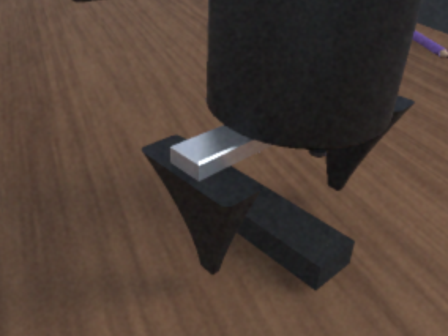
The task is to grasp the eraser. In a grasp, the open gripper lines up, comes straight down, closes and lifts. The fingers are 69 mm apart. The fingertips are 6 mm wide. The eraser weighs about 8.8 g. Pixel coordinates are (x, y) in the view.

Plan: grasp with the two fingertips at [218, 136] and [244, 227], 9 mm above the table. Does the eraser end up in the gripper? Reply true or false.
false
